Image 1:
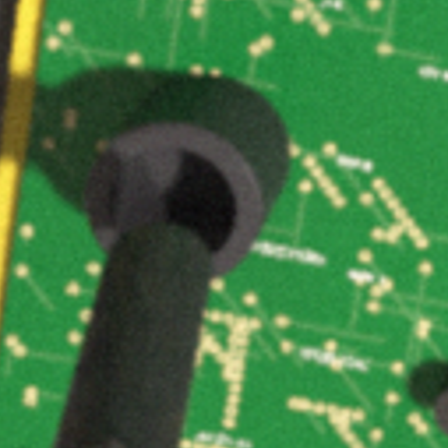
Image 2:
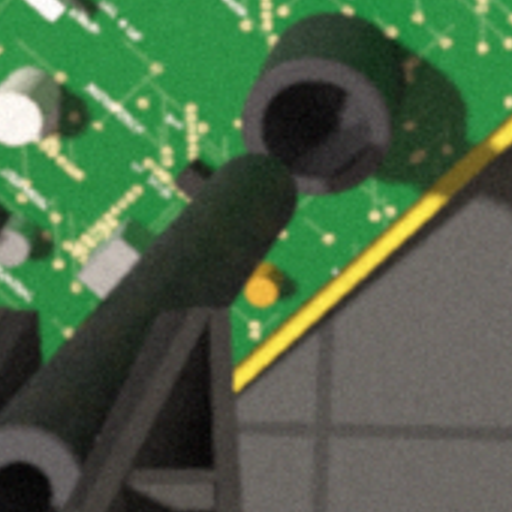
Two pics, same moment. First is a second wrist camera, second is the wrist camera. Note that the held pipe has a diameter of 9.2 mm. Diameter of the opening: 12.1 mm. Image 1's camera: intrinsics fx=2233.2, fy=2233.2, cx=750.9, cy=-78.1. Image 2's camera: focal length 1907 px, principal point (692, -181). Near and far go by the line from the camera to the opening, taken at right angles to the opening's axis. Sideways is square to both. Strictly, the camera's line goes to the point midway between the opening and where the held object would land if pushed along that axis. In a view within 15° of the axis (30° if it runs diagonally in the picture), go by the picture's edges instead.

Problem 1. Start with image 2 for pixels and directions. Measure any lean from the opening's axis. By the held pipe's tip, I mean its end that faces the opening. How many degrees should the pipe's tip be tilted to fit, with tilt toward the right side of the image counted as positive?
-6°
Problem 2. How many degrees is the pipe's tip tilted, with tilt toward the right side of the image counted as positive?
6°
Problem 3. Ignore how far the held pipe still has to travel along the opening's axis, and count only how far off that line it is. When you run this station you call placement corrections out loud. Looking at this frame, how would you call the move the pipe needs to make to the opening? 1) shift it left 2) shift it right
2
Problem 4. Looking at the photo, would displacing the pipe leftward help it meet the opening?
No
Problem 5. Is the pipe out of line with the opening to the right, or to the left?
left
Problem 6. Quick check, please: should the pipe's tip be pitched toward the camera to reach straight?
Yes
